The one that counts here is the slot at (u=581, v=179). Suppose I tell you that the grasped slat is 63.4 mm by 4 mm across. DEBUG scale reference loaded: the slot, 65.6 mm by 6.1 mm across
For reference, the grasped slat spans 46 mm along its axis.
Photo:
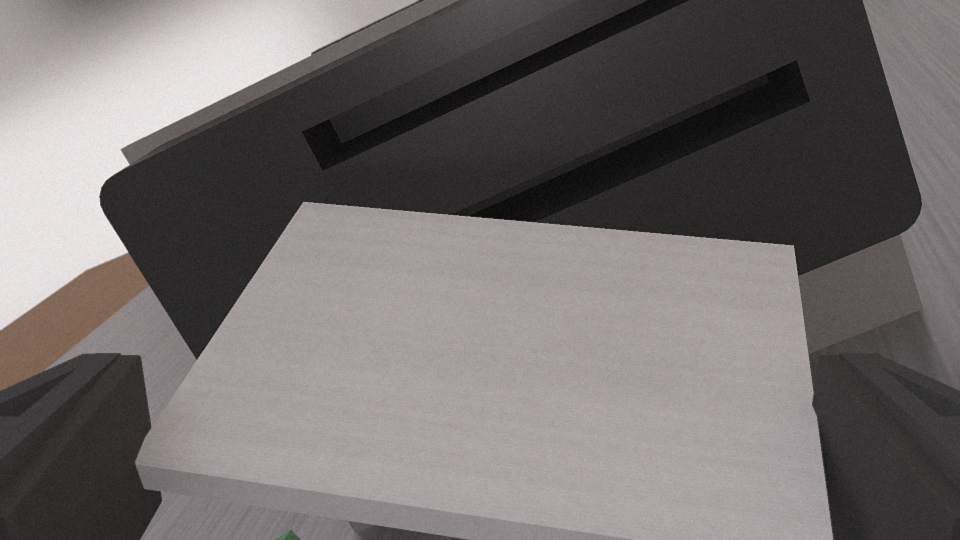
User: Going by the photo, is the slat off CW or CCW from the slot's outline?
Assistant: It's off 25° CW.

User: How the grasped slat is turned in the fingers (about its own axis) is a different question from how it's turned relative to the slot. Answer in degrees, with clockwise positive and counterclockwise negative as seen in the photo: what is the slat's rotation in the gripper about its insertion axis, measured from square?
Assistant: -2°

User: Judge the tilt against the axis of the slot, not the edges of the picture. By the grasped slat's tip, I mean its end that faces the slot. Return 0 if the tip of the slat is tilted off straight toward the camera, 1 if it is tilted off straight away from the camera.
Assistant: 0

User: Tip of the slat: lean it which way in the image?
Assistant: Left

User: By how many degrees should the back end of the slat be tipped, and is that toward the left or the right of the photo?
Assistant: 16°, toward the right.

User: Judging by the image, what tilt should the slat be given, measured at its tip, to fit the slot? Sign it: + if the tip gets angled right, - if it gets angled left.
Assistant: -16°

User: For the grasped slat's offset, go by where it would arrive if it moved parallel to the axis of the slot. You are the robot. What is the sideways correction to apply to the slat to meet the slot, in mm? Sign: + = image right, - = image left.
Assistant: +8.0 mm

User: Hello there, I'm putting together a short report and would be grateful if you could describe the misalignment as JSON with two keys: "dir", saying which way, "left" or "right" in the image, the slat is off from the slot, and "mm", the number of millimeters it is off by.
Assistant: {"dir": "left", "mm": 8.0}

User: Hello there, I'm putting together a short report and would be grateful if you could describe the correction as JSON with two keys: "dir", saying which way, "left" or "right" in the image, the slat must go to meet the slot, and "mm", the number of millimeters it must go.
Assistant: {"dir": "right", "mm": 8.0}

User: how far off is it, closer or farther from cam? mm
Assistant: farther, 1.7 mm
